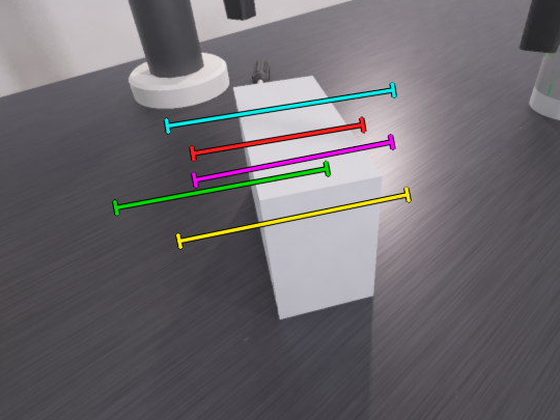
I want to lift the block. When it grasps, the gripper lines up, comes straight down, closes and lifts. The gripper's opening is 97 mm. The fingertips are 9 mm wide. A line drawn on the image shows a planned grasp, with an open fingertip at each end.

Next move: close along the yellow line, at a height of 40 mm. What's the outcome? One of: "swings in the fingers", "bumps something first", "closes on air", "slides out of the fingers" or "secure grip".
secure grip
